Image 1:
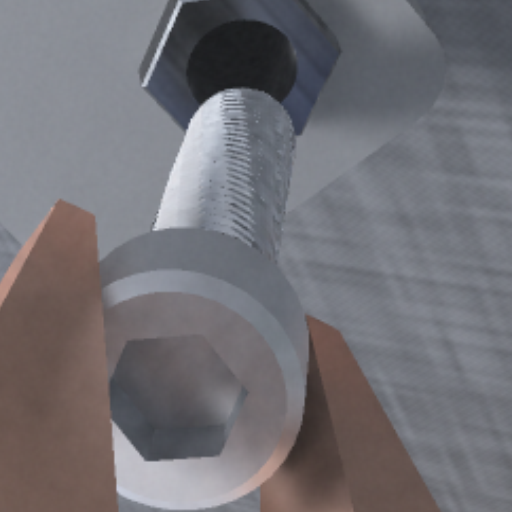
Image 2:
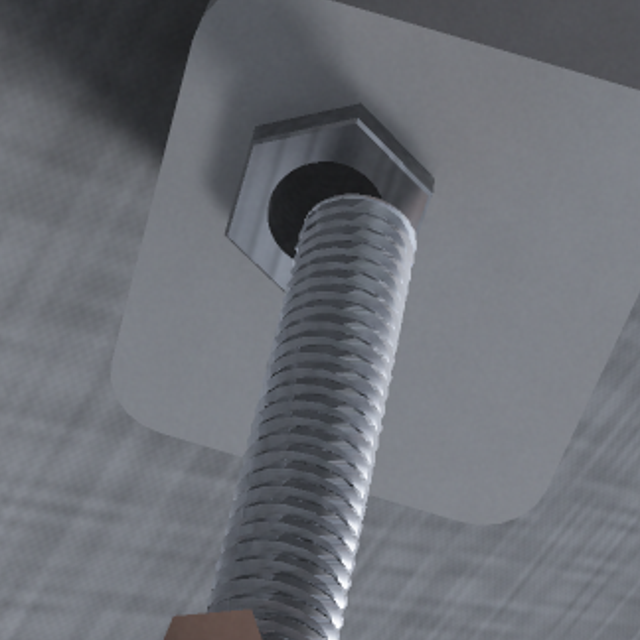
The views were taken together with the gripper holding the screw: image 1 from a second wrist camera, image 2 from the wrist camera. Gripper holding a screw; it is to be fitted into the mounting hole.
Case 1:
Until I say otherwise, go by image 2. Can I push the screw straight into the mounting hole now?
Not yet. Tilt the screw's rear end 18 degrees towards the camera, pivoting on its leading end. Shift the screw 3.8 mm left and 2.5 mm away from the camera. Then slide it straight in.
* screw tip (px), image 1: (242, 137)
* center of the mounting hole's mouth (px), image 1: (242, 70)
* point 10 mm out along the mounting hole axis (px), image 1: (255, 112)
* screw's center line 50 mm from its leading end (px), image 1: (200, 296)
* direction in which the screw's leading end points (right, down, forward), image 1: [0.15, -0.22, 0.96]
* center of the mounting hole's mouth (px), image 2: (326, 216)
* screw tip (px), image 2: (359, 234)
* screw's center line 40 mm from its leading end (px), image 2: (289, 548)
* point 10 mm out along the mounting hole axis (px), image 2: (316, 259)
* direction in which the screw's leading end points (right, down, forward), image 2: [0.23, -0.79, 0.57]
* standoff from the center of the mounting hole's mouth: 7.6 mm
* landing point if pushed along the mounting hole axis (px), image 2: (365, 202)
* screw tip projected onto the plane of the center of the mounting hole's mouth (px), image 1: (233, 105)
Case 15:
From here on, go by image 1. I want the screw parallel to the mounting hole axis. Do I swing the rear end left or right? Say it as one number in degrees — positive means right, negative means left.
8
